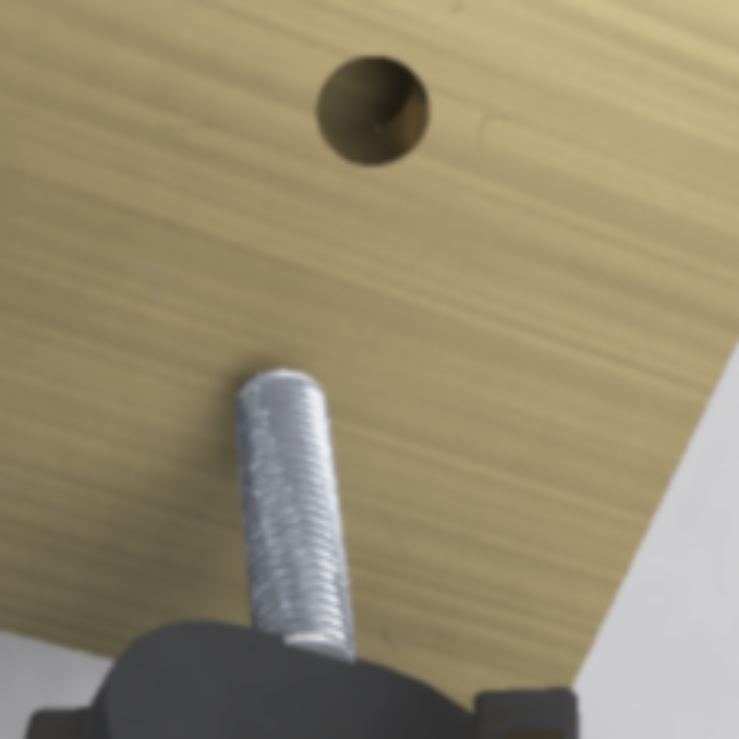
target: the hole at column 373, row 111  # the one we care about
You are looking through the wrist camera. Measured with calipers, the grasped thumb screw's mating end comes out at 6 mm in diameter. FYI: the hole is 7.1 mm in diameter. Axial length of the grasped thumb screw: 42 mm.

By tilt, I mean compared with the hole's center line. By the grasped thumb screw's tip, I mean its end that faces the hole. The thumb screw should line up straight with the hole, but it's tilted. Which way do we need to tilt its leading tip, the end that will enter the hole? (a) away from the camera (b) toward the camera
a

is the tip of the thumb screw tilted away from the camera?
no

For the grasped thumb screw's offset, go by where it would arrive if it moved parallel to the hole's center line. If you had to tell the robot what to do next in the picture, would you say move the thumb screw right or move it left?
I'd say move it right.

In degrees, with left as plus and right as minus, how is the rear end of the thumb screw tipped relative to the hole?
+6°

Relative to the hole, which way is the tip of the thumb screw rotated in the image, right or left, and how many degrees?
Right, 6 degrees

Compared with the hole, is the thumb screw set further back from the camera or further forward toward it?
Further back

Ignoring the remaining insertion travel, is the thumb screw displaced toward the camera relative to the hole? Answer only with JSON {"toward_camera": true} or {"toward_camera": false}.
{"toward_camera": false}

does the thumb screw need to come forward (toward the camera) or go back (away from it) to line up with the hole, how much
forward, 16 mm
